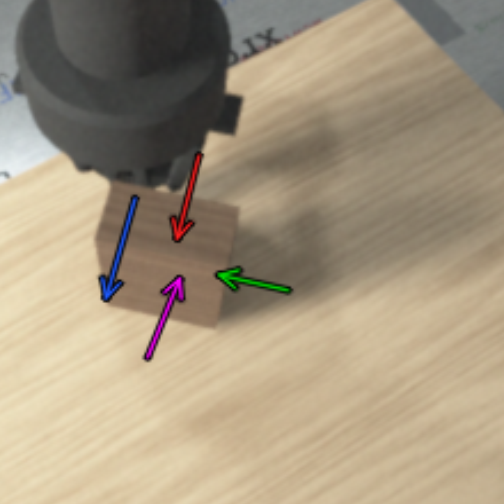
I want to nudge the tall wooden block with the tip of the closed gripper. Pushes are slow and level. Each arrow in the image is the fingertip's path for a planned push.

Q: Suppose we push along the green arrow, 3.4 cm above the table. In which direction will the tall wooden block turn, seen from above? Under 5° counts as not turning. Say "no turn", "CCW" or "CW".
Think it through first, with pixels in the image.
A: The push goes from [288, 290] to [219, 275].
In the image, it goes mostly left.
The center of mass is at [167, 260].
The push's line passes through the center of mass.
Pushing left, through the center of mass, slides it with almost no turn.
Answer: no turn
